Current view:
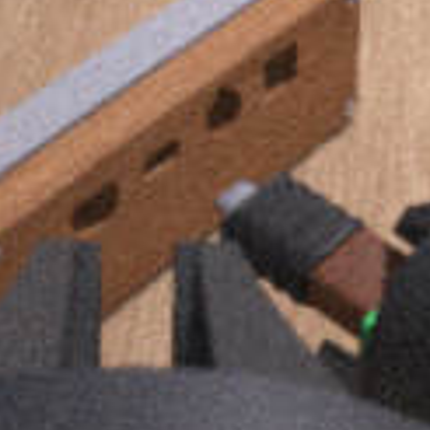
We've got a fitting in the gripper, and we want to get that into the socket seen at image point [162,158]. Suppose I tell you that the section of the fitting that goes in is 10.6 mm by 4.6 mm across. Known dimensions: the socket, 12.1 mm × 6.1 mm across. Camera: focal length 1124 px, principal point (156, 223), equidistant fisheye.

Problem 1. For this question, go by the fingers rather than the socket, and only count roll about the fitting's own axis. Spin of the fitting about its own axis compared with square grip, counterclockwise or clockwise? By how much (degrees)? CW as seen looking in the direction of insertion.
Can't tell exactly from this view: somewhere between 51° clockwise and 18° clockwise. A closer look or another angle would help.
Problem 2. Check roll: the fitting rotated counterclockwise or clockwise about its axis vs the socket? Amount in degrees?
Hard to tell from this view: probably between 17° clockwise and 16° counterclockwise. I'd look again from closer, or from another side.
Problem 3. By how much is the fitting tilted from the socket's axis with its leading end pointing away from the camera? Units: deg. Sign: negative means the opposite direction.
0
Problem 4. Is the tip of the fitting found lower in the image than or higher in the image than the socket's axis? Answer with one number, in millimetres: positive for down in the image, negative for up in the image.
-1
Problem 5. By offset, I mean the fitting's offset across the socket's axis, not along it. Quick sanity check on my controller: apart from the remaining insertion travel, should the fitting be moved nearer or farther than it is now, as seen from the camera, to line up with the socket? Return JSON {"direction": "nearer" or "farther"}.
{"direction": "farther"}
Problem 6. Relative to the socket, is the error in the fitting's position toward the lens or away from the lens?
Toward the lens
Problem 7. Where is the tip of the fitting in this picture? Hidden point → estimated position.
(229, 195)
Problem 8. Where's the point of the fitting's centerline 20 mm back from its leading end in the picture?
(298, 240)
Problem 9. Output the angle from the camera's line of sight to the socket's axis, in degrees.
55
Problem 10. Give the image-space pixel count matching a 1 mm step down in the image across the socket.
4.2
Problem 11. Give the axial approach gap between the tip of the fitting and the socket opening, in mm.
28
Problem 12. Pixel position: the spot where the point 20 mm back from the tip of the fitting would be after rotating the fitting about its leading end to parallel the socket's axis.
(298, 240)
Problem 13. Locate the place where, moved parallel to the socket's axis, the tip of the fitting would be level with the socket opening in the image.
(141, 139)
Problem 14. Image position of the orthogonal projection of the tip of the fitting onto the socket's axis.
(248, 214)
